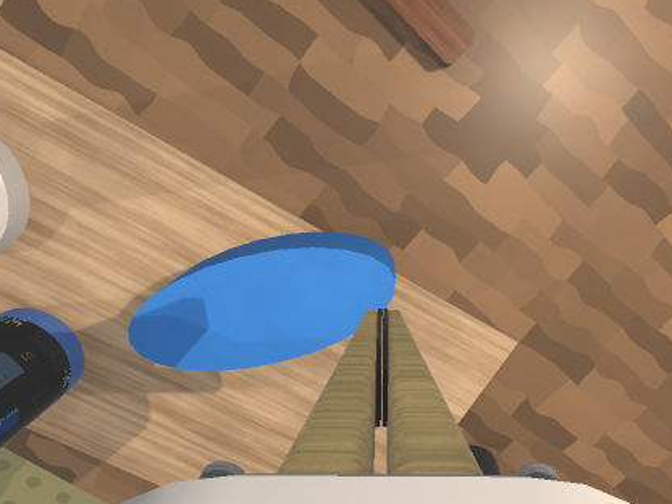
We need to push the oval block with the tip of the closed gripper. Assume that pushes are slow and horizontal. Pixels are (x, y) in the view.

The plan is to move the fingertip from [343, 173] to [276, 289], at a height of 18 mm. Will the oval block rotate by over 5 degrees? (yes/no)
yes
